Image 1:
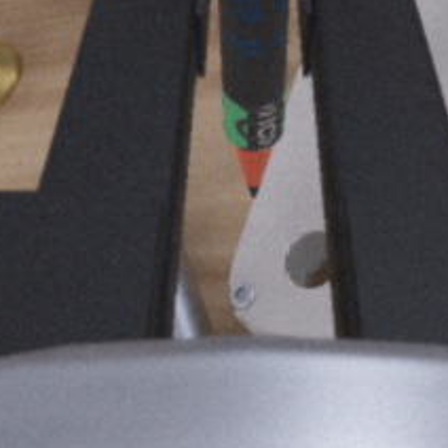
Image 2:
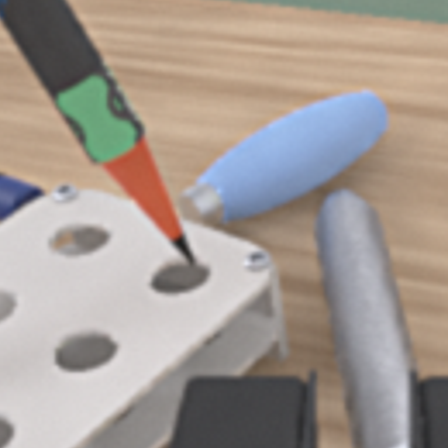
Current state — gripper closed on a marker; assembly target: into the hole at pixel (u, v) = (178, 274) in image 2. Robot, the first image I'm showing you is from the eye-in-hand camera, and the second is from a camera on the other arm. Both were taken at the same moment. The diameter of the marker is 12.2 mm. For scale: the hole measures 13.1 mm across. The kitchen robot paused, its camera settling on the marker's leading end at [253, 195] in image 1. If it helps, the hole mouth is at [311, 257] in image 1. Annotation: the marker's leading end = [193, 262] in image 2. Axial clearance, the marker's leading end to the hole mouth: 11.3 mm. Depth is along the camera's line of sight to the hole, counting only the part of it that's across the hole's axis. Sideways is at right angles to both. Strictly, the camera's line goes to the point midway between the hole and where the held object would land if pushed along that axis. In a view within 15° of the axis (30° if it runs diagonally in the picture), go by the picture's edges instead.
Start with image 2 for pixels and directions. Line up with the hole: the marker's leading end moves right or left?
left

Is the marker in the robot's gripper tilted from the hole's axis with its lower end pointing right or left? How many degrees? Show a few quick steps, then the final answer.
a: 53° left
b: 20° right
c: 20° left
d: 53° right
Lower end at [193, 262]
50 mm back along its center line: [54, 42]
If it were straight, that would be at [147, 28]
The difference has a component of 95.4 px left
At about 5.68 px/mm, that's 95.4 / 5.68 = 16.8 mm
Its tail end leans asin(16.8 / 50) = 20° that way, so its lower end points right
Final answer: b

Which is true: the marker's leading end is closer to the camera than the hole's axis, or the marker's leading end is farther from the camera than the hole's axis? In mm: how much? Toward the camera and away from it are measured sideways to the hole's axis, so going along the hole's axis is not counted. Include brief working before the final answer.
Image 2: lower end at [193, 262], hole at [178, 274]
Image 1: lower end at [253, 195], hole at [311, 257]
Let g be the gap along the axis, d the offset away from image 2's camera, and s the offset to the right in image 2
s ≈ 3.3 mm
In image 2 it looks 1.7 mm out along the axis: 0.83 g + 0.56 d = 1.7
In image 1 it looks 17.6 mm out along the axis: 0.51 g - 0.85 d + 0.11 s = 17.6
Solving: g = 11.2 mm, d = -13.6 mm
Final answer: 13.6 mm closer

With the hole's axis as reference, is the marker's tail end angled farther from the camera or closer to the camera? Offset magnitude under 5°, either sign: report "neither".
farther

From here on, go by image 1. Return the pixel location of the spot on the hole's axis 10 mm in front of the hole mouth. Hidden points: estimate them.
[295, 236]

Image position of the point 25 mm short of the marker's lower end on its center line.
[253, 133]

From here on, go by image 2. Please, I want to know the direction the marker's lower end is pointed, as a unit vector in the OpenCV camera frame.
[0.44, 0.73, 0.52]

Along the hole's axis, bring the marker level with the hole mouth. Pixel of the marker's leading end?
[201, 307]

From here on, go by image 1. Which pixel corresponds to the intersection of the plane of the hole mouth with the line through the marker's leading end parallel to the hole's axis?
[272, 219]
